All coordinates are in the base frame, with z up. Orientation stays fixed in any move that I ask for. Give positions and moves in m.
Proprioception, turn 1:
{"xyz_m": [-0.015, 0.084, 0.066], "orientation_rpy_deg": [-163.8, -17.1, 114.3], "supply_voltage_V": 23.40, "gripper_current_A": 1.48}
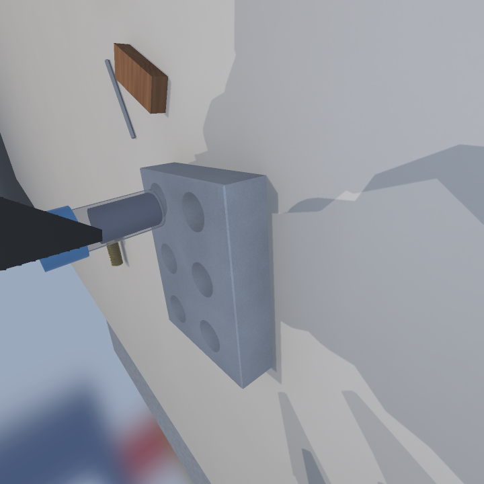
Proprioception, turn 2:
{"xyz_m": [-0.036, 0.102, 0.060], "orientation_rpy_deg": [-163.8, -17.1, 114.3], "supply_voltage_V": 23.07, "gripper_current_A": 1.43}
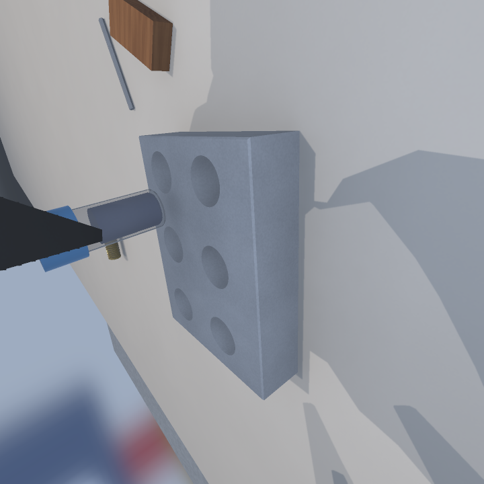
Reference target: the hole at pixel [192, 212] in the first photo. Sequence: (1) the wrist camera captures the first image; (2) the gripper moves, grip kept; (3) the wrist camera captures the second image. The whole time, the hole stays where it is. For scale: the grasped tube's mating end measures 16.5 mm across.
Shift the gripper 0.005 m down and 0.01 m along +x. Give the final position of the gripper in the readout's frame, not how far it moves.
[-0.026, 0.102, 0.055]
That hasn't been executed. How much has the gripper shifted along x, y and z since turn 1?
[-0.021, 0.018, -0.006]
